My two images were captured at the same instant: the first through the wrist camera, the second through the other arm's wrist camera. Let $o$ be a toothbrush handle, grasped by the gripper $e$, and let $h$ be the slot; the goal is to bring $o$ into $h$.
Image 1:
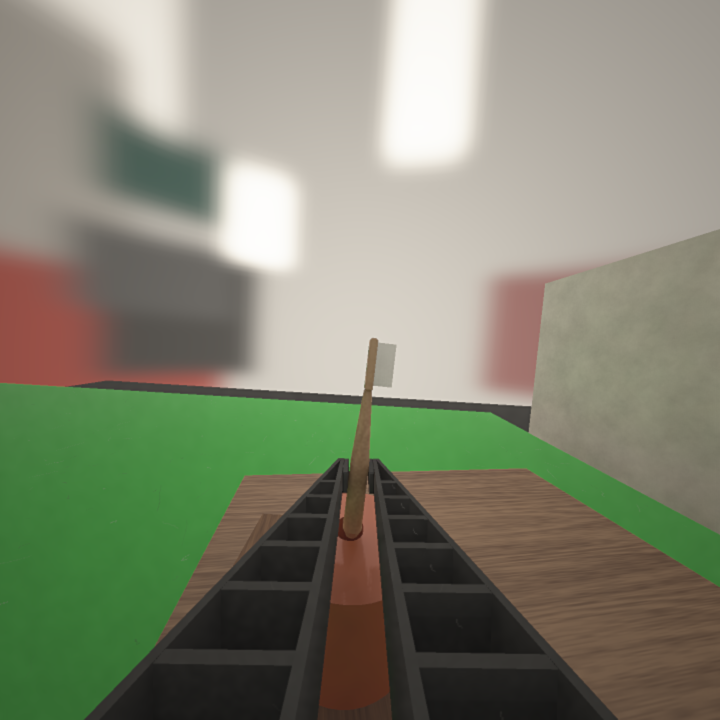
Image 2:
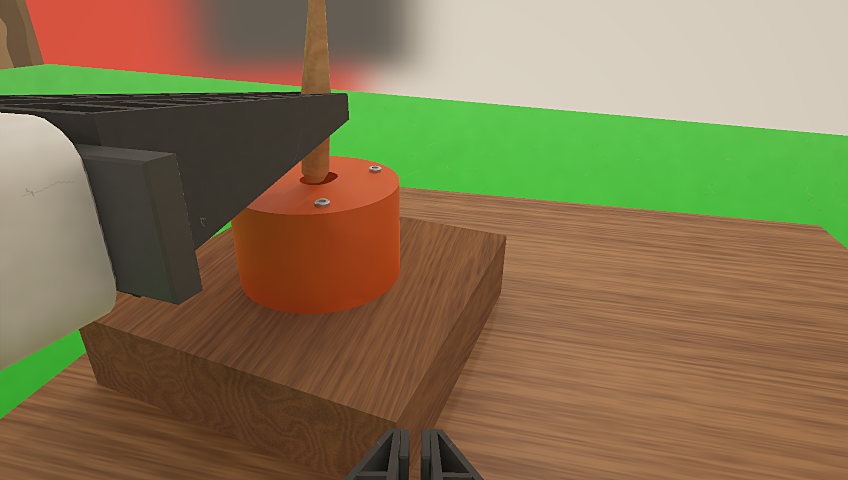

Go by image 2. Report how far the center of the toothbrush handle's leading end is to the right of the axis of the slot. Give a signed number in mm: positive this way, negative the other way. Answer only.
-1
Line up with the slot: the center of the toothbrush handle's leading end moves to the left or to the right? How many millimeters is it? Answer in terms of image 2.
Right, 1 mm
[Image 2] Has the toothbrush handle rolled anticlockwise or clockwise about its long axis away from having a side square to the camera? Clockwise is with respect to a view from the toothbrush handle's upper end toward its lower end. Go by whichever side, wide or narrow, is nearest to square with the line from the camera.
Clockwise
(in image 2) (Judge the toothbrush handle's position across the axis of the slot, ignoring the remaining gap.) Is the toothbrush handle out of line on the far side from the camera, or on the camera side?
On the camera side, 4 mm.
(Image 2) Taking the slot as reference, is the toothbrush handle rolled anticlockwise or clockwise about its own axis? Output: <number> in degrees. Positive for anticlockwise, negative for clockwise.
0
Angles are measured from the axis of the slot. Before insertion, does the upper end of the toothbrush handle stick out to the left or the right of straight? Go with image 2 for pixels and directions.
right
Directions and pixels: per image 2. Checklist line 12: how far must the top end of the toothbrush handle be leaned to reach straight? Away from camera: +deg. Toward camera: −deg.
-2°
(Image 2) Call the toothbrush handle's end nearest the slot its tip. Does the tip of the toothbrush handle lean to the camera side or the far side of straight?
It leans to the camera side, by 2°.
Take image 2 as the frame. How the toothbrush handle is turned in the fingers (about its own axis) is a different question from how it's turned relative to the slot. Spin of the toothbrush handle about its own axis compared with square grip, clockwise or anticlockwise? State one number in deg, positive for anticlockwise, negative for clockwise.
0
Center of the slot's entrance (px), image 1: (349, 527)
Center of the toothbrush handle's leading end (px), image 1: (351, 532)
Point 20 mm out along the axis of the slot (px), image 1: (352, 490)
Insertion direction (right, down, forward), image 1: [-0.06, 1.00, 0.07]
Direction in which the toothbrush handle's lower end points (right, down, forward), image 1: [-0.11, 0.99, 0.00]
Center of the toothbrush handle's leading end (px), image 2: (315, 180)
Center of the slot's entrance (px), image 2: (318, 178)
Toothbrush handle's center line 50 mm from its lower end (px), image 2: (316, 52)
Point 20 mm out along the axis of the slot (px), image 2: (315, 131)
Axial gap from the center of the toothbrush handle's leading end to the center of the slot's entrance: 0 mm
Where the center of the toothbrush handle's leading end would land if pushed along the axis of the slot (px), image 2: (315, 181)
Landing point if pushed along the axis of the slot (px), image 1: (351, 533)
